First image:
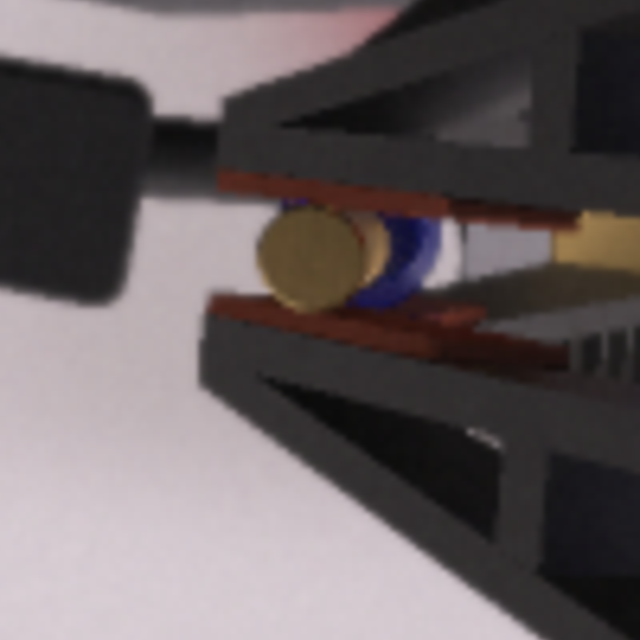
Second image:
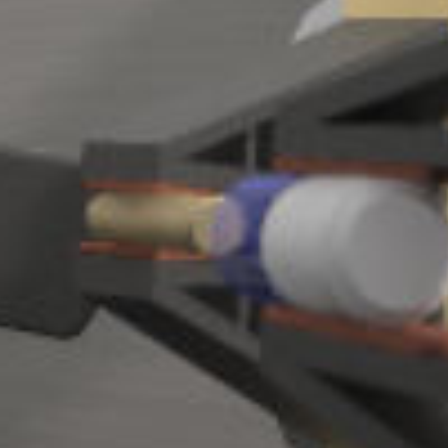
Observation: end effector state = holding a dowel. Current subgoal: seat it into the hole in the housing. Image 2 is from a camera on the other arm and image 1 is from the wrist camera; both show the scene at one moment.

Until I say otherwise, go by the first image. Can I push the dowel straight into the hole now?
Yes. It's lined up and straight, so guide it straight in.

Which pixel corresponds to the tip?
(342, 242)

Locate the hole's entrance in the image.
(357, 231)

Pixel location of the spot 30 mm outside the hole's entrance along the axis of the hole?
(335, 243)

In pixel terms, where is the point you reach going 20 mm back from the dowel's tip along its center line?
(325, 251)

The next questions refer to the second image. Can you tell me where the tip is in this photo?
(217, 227)

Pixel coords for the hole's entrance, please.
(269, 238)

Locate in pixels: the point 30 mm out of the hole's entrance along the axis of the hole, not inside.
(156, 226)

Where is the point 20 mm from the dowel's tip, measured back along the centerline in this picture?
(148, 220)

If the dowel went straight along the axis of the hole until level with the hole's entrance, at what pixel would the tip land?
(264, 232)

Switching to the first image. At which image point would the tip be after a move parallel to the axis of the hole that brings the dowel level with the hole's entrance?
(350, 238)
